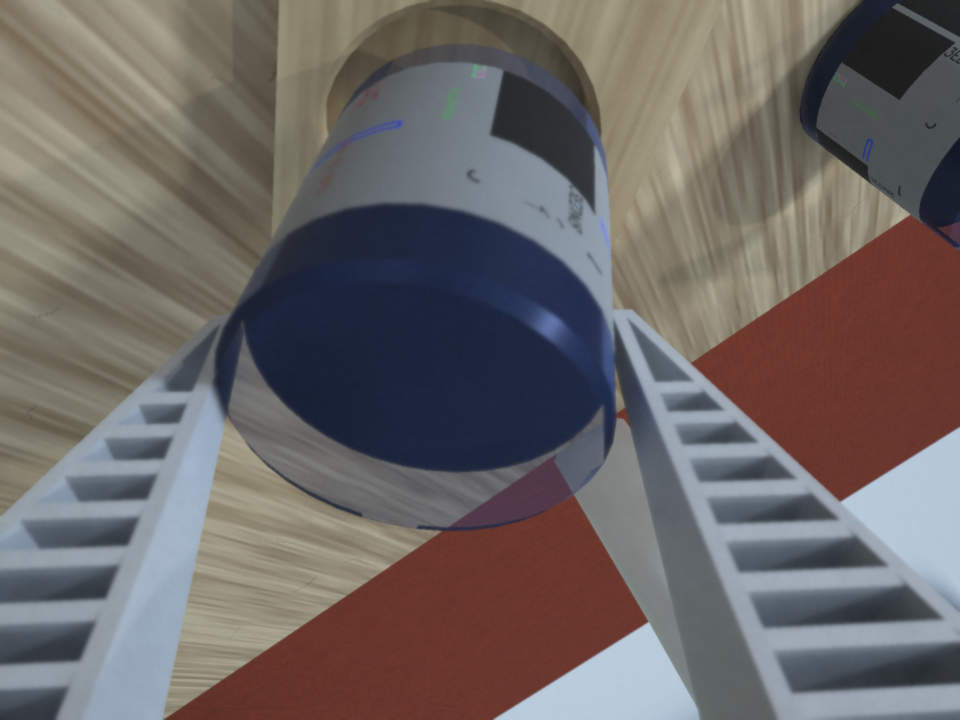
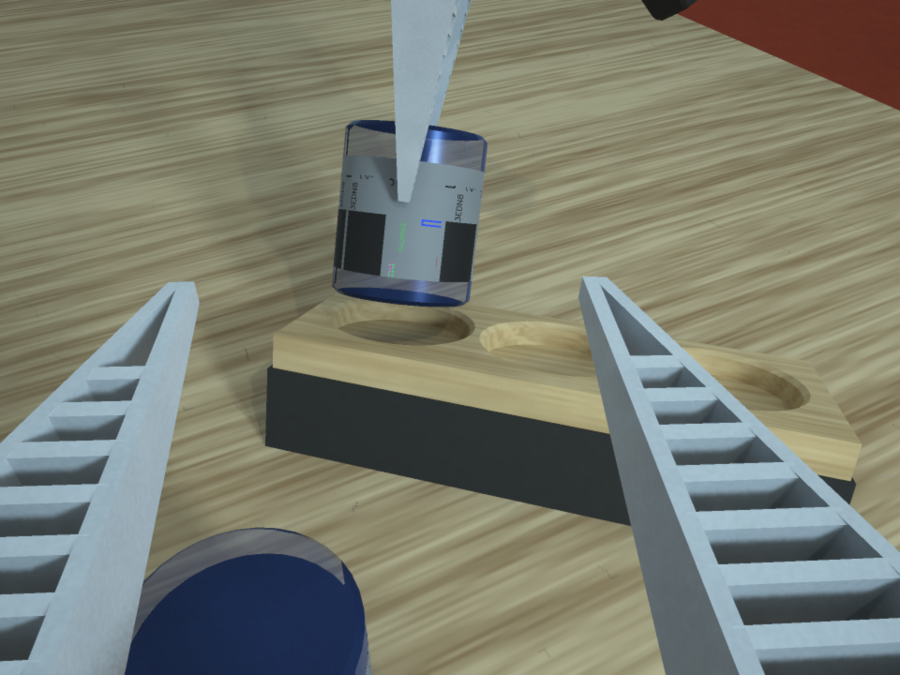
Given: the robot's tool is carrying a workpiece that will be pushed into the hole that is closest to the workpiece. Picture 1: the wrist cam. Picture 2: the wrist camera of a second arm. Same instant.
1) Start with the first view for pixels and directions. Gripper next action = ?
Tilt the workpiece's tail end 9.9 degrees to the right, pivoting on its leading end. Shift the workpiece 2 mm to the left and 1 mm nearer to the camera. Then push it straight in.
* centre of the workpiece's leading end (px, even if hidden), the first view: (468, 180)
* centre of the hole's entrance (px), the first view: (458, 151)
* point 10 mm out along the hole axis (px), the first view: (460, 173)
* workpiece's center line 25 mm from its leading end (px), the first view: (453, 246)
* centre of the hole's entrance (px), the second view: (401, 319)
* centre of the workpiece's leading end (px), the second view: (400, 296)
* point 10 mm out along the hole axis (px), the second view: (403, 297)
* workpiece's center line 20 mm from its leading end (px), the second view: (405, 251)
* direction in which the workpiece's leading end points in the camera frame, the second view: [-0.11, 0.98, 0.15]
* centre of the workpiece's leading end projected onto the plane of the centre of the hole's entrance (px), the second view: (398, 320)
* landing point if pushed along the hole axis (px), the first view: (466, 155)
